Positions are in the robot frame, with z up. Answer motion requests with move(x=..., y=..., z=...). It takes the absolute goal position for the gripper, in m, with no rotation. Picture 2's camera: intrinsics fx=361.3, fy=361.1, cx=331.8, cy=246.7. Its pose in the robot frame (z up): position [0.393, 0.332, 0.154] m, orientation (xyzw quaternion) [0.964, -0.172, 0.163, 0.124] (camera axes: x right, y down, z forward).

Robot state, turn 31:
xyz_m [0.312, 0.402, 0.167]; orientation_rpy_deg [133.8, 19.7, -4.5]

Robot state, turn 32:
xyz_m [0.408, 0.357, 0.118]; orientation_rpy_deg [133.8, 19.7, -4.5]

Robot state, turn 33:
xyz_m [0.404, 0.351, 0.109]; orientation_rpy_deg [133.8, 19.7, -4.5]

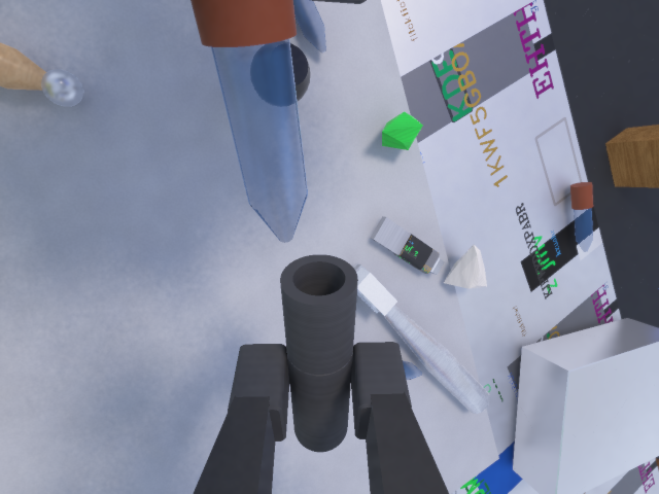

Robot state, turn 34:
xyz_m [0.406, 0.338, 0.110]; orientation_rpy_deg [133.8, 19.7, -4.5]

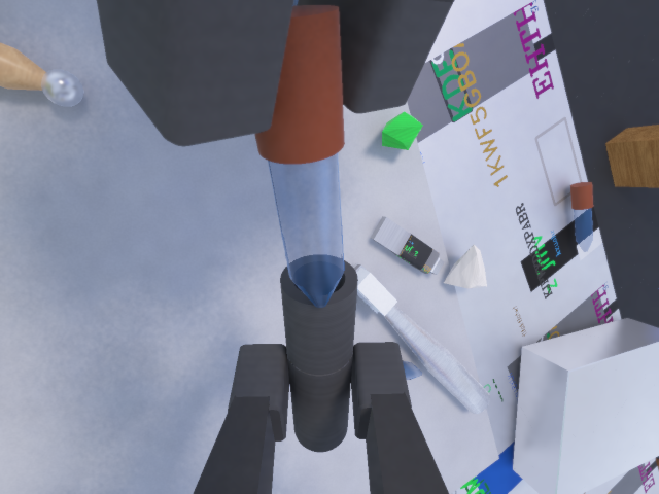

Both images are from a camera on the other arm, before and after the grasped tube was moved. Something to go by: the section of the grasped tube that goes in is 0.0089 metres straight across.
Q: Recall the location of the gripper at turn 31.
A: [0.312, 0.402, 0.167]
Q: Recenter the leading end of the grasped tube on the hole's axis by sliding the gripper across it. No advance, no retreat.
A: move(x=0.409, y=0.340, z=0.104)
